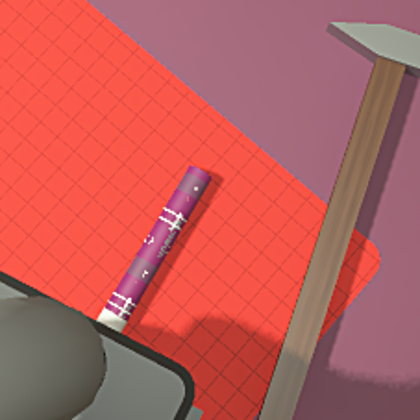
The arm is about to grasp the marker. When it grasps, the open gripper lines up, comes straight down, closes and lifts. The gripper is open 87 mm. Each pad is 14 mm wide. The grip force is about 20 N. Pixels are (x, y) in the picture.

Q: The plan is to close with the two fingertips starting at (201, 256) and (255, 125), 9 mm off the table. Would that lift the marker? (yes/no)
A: no
